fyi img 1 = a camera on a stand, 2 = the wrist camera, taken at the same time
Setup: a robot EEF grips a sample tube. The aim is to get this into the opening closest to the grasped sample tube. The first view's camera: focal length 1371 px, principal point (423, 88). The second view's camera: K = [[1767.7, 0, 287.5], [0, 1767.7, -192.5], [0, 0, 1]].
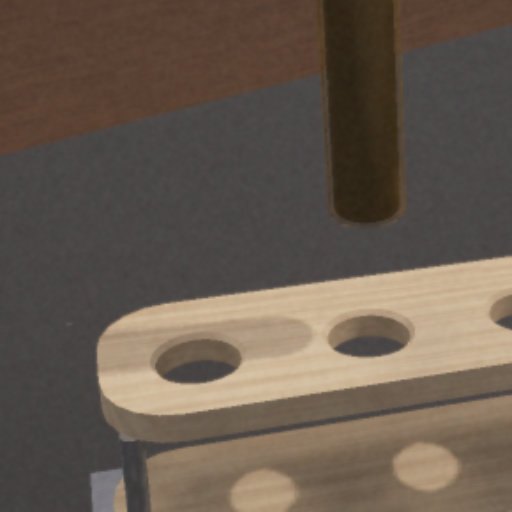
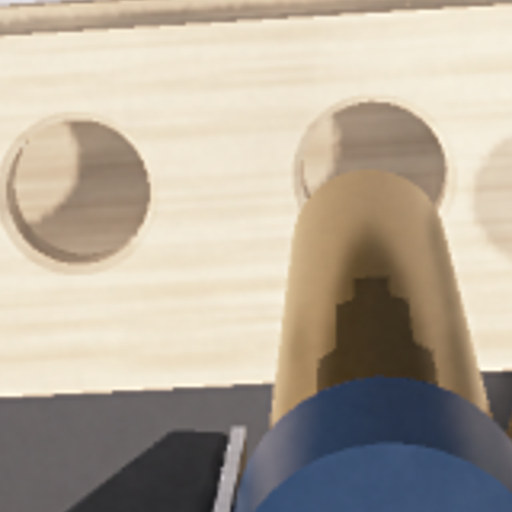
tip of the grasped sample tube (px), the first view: (367, 212)
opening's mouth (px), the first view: (368, 332)
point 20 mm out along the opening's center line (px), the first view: (366, 253)
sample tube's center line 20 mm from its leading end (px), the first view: (363, 128)
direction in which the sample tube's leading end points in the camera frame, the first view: [0.03, 0.93, 0.36]
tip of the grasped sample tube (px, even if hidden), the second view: (368, 244)
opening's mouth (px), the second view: (374, 176)
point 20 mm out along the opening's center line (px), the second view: (375, 210)
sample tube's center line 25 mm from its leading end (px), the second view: (372, 307)
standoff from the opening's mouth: 29 mm
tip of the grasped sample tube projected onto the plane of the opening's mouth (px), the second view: (368, 191)
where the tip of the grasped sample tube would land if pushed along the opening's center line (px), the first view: (370, 327)

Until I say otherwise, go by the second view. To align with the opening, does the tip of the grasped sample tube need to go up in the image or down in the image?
up

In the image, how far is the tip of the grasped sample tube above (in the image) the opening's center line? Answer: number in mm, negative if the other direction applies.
-2

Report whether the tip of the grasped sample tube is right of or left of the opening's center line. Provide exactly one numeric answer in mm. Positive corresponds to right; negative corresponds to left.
-1

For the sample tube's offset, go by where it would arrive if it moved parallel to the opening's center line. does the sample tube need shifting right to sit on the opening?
yes

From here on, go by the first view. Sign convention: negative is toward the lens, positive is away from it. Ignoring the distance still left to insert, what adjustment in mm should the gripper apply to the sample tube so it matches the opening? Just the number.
-2

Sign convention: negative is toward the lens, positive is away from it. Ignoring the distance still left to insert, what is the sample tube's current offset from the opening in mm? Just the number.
2
